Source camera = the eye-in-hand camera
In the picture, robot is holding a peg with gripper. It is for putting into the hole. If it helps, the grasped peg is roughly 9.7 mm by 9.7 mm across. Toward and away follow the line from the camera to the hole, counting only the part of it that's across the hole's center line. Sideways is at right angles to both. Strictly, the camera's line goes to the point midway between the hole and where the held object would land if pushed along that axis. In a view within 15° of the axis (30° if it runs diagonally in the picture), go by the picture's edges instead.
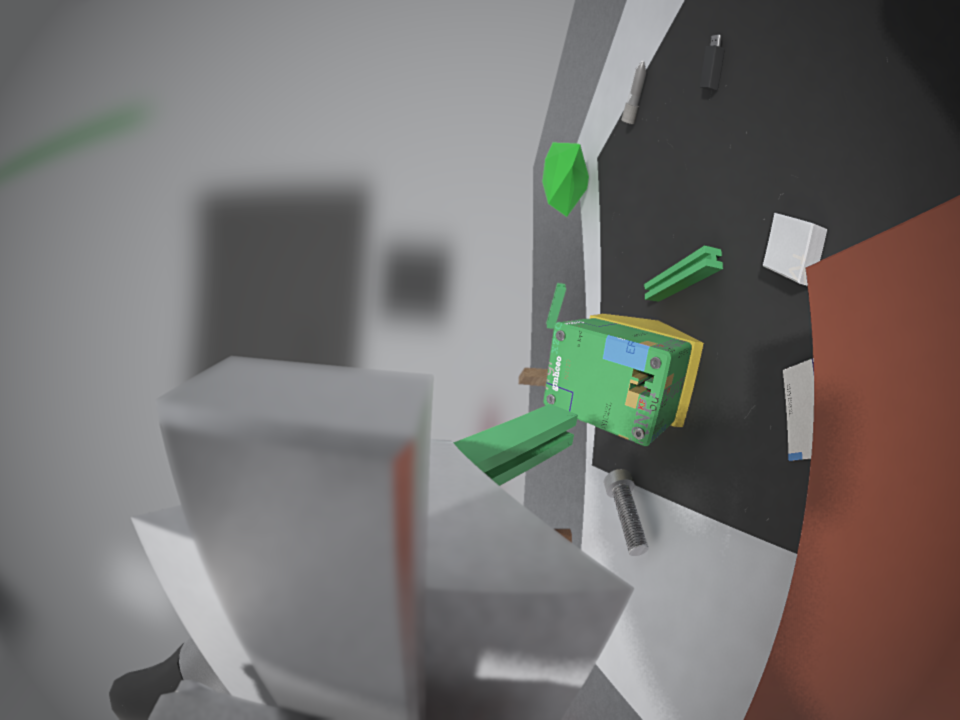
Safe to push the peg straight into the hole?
Yes. It's lined up and straight, so guide it straight in.
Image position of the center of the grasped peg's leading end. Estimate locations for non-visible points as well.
(561, 424)
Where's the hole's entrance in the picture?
(641, 382)
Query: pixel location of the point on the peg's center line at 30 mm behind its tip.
(492, 457)
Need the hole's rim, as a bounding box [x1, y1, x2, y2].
[629, 368, 653, 397]
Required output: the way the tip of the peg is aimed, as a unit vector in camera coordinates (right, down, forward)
[0.70, -0.15, 0.70]
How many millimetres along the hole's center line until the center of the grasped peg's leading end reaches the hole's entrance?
63 mm
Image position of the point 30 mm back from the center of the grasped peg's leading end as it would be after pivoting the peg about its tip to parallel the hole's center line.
(492, 457)
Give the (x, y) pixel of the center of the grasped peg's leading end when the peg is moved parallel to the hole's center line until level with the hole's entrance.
(641, 383)
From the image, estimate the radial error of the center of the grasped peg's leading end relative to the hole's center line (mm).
0 mm
